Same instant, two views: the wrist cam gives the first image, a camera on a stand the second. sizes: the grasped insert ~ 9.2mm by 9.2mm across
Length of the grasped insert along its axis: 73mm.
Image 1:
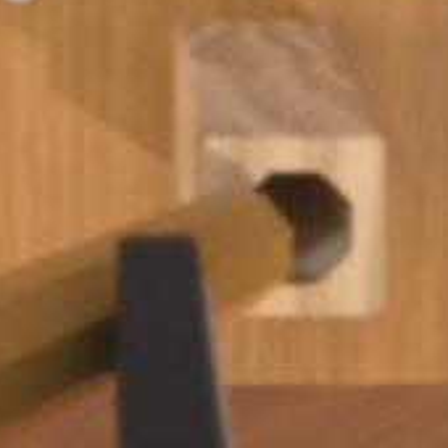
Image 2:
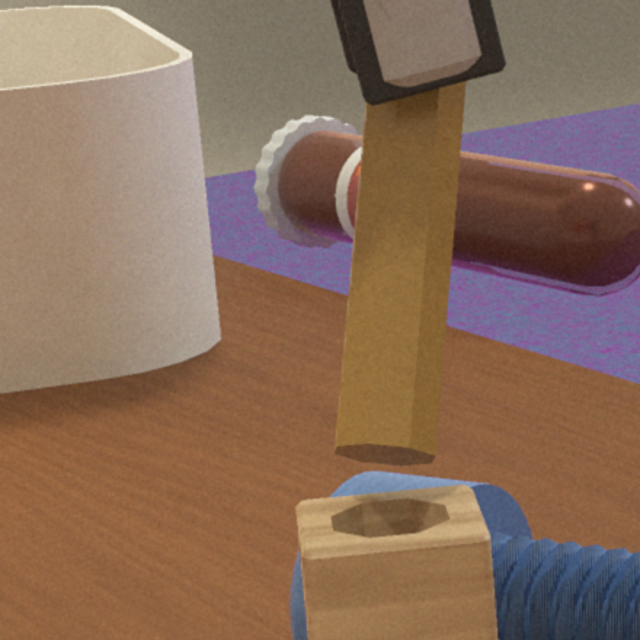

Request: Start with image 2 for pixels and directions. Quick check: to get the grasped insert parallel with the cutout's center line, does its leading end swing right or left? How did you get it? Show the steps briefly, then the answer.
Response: Leading end at (384,454)
30 mm back along its center line: (411,146)
If it were straight, that would be at (357,132)
The difference has a component of 54.1 px right
At about 10.87 px/mm, that's 54.1 / 10.87 = 5.0 mm
Its rear end leans asin(5.0 / 30) = 10° that way, so its leading end points left
Final answer: Right
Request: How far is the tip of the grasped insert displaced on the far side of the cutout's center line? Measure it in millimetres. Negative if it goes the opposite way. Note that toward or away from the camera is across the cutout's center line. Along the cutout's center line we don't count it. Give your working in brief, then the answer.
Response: Image 2: leading end at (384,454), cutout at (389,517)
Image 1: leading end at (241,245), cutout at (294,228)
Let g be the gap along the axis, d the offset away from image 2's camera, and s the offset to the right in image 2
s ≈ 0.0 mm
In image 2 it looks 5.8 mm out along the axis: 0.95 g + 0.31 d = 5.8
In image 1 it looks -4.9 mm across the axis (right is positive): -0.93 d + 0.36 s = -4.9
Solving: g = 4.4 mm, d = 5.3 mm
Final answer: 5.3
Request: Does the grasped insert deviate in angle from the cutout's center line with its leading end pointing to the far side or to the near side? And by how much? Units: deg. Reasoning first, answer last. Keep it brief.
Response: If it were straight, the grasped insert would be seen about 74° from end-on
It's seen about 101° from end-on
Its rear end leans 101 - 74 = 27° to the far side, so its leading end points to the near side
Final answer: Near side, 27°
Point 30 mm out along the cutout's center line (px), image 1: (345,383)
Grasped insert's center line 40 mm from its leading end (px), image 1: (34,340)
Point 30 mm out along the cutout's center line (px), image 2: (362,191)
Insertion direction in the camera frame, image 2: [0.08, 0.96, 0.27]
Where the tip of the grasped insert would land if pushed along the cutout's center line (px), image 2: (388,500)
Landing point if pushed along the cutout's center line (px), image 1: (236,225)
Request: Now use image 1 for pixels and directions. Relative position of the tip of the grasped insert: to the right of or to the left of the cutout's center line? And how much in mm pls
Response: Left, 4.9 mm
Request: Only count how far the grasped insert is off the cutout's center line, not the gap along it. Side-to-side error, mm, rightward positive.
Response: -4.9 mm
